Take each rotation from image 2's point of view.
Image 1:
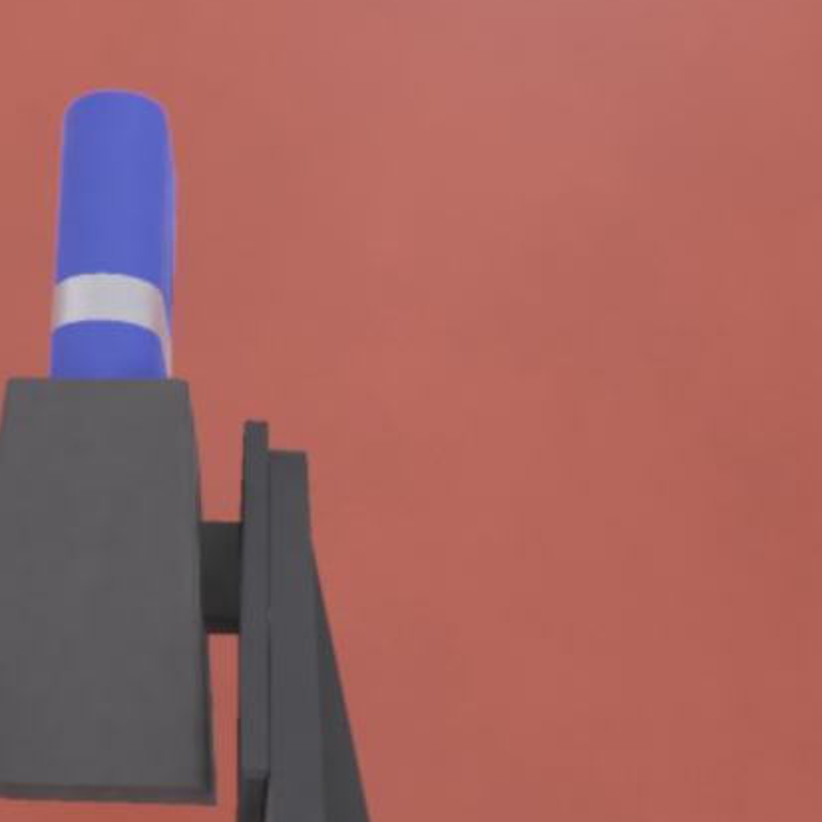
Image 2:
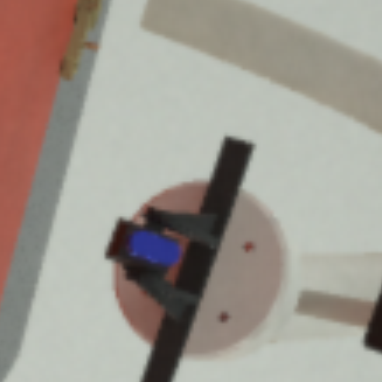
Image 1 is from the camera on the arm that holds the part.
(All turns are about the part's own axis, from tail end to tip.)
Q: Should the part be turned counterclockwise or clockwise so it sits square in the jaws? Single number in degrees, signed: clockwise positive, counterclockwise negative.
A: -2.1
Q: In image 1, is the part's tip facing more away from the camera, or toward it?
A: away
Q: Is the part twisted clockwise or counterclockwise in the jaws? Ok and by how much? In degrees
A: 2.1° clockwise
